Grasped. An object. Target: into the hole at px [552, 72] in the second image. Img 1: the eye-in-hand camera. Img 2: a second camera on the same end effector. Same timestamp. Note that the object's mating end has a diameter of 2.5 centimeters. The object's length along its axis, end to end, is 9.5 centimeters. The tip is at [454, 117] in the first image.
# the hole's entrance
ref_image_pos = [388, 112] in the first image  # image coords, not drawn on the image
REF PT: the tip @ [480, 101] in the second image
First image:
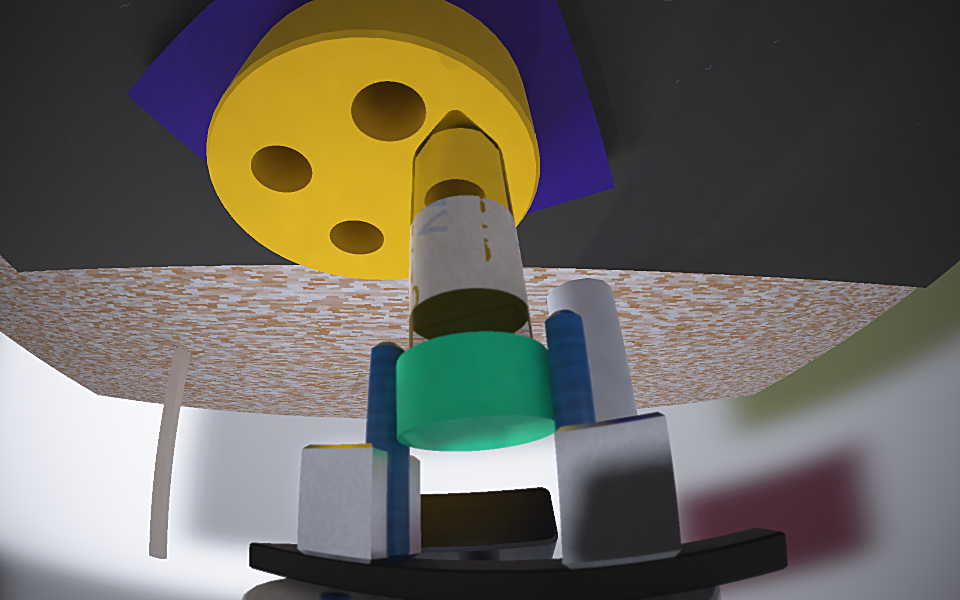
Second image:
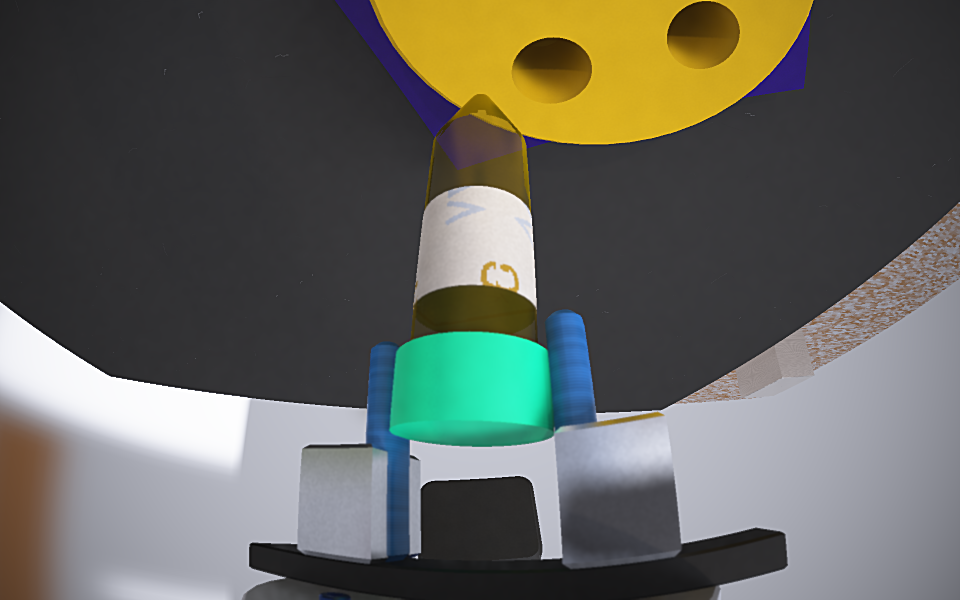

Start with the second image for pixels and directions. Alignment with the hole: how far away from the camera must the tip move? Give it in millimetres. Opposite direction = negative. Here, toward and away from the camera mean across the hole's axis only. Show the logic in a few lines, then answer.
The second image: tip at [480, 101], hole at [552, 72]
The first image: tip at [454, 117], hole at [388, 112]
Let g be the gap along the axis, d the offset away from the second image's camera, and s the offset to the right in the second image
s ≈ -23.1 mm
In the second image it looks 3.9 mm out along the axis: 0.53 g + 0.84 d + 0.13 s = 3.9
In the first image it looks -1.7 mm out along the axis: 0.58 g - 0.73 d + 0.35 s = -1.7
Solving: g = 11.9 mm, d = 0.7 mm
Answer: -0.7
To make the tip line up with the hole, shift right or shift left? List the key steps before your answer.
Tip at [480, 101], hole at [552, 72]
Gap along the axis ≈ 11.9 mm
Pushed straight in, it lands at [480, 81]
Its miss has a component of 72.4 px left
Scale that way ≈ 3.14 px/mm
Offset = 72.4 / 3.14 = 23.1 mm
Answer: right
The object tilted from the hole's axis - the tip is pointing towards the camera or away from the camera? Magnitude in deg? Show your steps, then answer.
If it were straight, the object would be seen about 35° from end-on
It's seen about 36° from end-on
Its rear end leans 36 - 35 = 1° away from the camera, so its tip points towards the camera
Answer: 1° towards
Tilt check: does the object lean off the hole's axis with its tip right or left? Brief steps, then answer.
Tip at [480, 101]
50 mm back along its center line: [477, 233]
If it were straight, that would be at [482, 231]
The difference has a component of 5.8 px left
At about 4.4 px/mm, that's 5.8 / 4.4 = 1.3 mm
Its rear end leans asin(1.3 / 50) = 1° that way, so its tip points right
Answer: right
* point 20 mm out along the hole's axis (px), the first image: [382, 149]
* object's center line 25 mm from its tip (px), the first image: [458, 170]
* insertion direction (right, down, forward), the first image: [-0.05, -0.87, 0.49]
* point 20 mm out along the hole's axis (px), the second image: [561, 107]
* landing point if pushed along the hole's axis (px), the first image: [454, 97]
